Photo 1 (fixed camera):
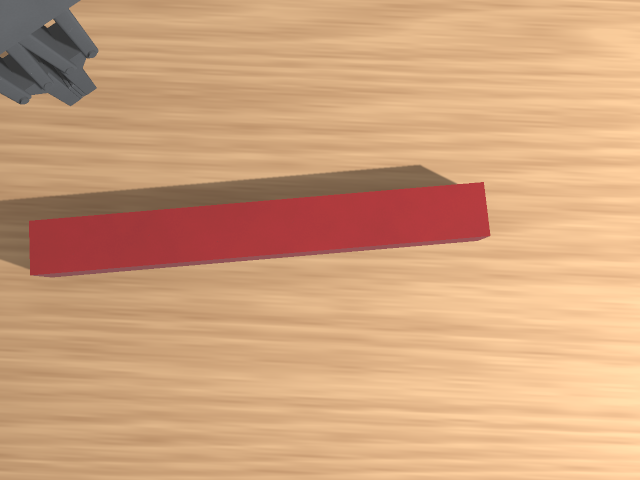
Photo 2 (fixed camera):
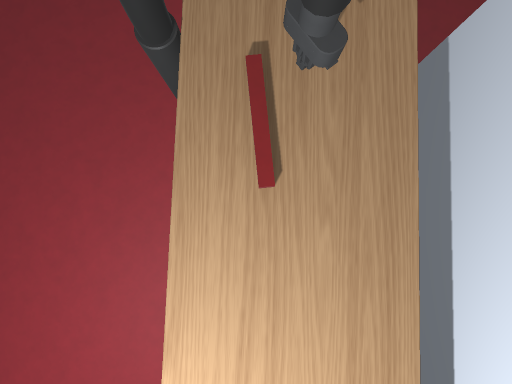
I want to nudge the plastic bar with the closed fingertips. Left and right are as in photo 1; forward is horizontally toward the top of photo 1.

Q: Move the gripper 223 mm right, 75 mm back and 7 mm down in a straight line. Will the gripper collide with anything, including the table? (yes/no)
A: yes
